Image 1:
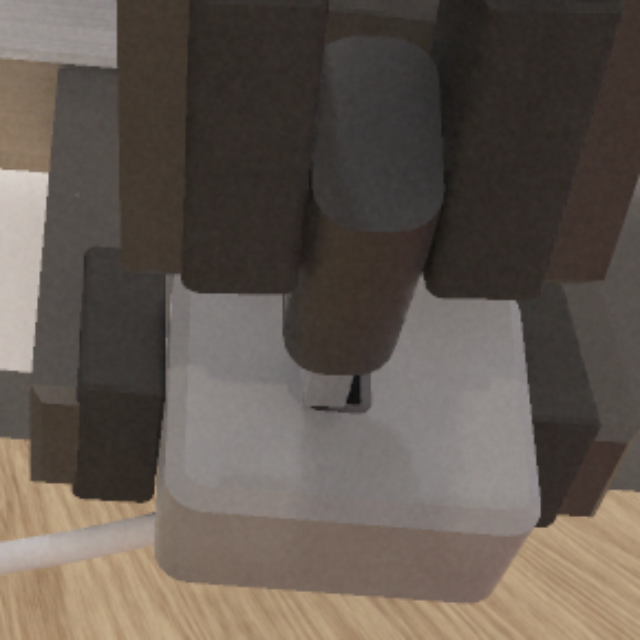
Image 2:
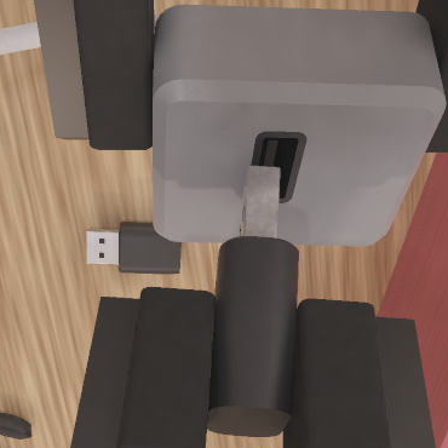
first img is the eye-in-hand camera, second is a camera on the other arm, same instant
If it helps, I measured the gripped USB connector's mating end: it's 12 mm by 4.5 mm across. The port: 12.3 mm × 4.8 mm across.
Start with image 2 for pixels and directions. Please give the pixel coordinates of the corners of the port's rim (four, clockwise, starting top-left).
(263, 137), (299, 138), (284, 198), (252, 197)

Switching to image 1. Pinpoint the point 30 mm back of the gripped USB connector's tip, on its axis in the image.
(367, 167)

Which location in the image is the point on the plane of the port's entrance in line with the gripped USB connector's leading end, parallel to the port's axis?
(318, 367)

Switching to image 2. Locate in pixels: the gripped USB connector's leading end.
(259, 188)

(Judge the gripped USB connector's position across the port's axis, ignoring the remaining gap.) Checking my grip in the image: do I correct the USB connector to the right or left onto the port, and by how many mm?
Right, 2.3 mm

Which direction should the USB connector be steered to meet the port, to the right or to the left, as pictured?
It should be steered to the right.

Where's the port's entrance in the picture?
(274, 169)

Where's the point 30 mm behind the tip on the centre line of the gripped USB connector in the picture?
(248, 390)

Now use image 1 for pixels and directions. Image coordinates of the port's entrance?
(337, 356)

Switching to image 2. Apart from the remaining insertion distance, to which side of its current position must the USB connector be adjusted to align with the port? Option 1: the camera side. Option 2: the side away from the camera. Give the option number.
1

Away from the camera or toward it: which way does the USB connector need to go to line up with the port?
toward

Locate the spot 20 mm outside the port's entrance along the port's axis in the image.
(283, 287)

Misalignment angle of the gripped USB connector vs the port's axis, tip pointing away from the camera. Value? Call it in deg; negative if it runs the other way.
-9.5

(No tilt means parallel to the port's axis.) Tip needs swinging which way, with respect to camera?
Away from the camera.

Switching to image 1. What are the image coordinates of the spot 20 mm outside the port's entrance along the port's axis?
(381, 213)

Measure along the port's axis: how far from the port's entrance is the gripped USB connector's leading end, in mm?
2.1 mm

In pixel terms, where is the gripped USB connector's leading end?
(321, 354)

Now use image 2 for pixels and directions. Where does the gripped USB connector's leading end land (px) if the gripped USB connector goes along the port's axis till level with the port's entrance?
(259, 177)

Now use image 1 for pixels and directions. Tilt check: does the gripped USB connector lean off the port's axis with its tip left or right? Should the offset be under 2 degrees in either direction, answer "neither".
neither

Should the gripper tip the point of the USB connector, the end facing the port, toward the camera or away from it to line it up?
Toward the camera

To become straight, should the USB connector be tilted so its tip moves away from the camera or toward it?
It should be tilted so its tip moves toward the camera.

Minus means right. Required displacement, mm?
-1.6 mm
